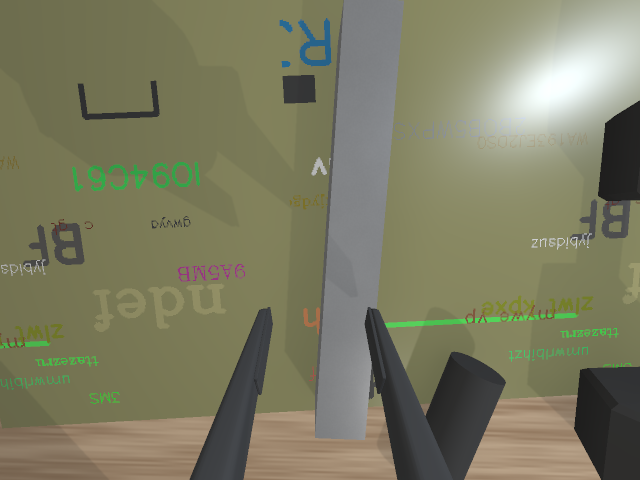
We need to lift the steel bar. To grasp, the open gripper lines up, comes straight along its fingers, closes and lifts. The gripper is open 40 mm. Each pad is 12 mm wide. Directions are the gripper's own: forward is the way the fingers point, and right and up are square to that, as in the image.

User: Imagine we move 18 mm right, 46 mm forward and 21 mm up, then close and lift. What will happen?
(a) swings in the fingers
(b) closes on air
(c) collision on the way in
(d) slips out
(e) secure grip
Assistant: e

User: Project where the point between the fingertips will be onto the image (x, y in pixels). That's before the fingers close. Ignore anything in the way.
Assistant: (352, 217)

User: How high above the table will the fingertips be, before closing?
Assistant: 10 mm

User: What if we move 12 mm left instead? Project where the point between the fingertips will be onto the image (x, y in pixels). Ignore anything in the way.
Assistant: (291, 315)

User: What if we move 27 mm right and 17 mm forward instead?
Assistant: (374, 286)

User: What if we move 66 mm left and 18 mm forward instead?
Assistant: (180, 285)

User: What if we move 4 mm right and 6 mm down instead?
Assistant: (327, 324)
